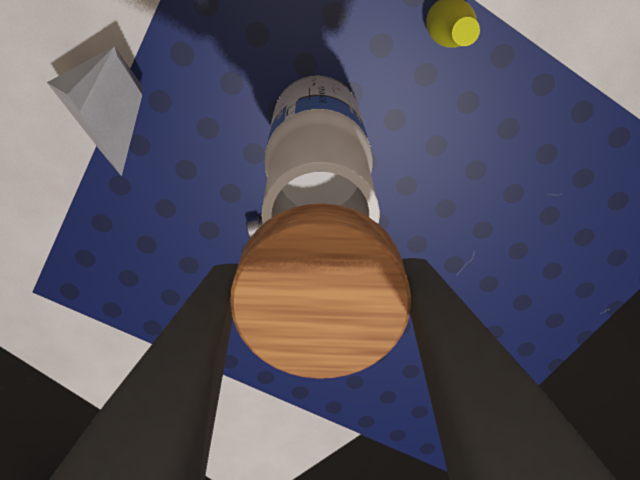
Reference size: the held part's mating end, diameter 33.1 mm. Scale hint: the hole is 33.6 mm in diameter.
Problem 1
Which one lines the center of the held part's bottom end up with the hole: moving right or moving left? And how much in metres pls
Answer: 0.000 m
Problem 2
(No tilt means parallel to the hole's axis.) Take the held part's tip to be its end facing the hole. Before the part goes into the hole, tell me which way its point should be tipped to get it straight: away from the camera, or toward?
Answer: Toward
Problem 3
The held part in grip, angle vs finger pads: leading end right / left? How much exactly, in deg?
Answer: Right, 1°
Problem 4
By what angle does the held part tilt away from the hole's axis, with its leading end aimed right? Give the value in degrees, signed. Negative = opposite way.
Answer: 1
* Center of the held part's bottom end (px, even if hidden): [321, 240]
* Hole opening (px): [320, 217]
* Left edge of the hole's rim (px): [271, 219]
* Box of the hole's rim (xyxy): [271, 172, 369, 259]
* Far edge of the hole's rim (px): [322, 260]
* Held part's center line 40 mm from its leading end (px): [320, 305]
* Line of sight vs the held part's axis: 25°
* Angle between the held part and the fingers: 4°
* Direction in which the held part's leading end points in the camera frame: [0.01, -0.42, 0.91]
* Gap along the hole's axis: 0.013 m
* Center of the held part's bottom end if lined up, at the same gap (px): [321, 235]
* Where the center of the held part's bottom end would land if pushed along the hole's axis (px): [320, 222]
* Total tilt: 4°
